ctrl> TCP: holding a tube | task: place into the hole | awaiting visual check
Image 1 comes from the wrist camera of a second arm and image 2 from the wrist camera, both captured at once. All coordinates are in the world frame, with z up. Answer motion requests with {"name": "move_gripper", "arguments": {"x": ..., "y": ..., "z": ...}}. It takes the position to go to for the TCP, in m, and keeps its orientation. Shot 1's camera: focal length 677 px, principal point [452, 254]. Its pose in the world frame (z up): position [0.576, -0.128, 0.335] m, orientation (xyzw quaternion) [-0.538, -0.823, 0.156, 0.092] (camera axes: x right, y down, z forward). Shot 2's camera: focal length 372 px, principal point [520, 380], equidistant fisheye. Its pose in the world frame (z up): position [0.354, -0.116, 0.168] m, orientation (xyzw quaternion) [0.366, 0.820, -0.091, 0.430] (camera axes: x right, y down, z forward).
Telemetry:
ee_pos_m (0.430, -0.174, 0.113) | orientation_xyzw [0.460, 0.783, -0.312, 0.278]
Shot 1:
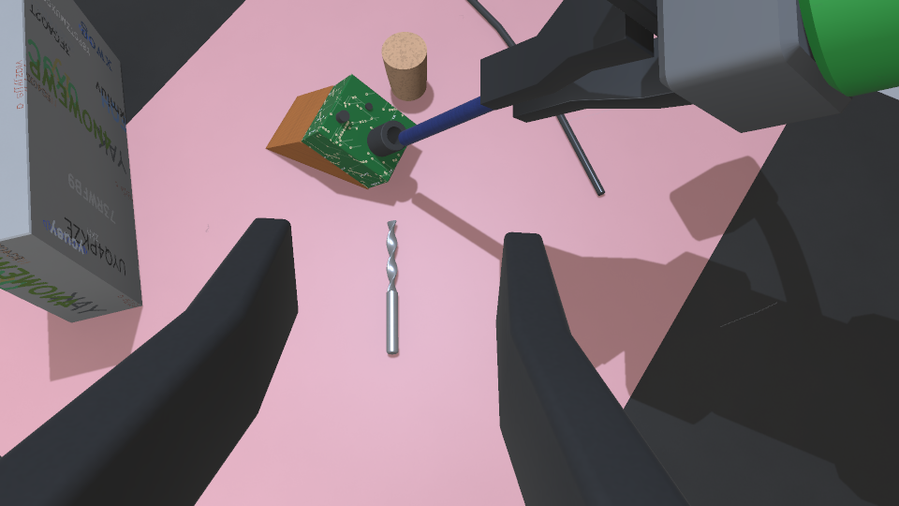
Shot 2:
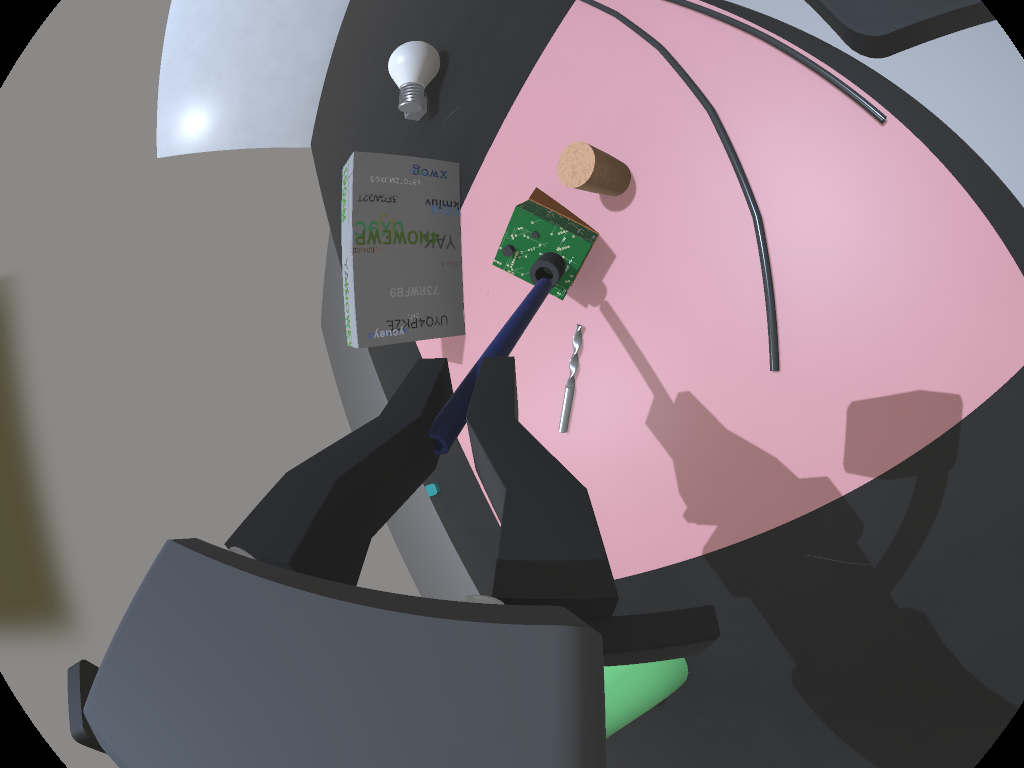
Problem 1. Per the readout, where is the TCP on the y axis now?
-0.174

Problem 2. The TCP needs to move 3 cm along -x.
{"name": "move_gripper", "arguments": {"x": 0.400, "y": -0.174, "z": 0.113}}

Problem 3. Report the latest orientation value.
[0.460, 0.783, -0.312, 0.278]

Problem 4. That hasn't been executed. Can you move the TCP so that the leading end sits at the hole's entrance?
{"name": "move_gripper", "arguments": {"x": 0.429, "y": -0.180, "z": 0.109}}
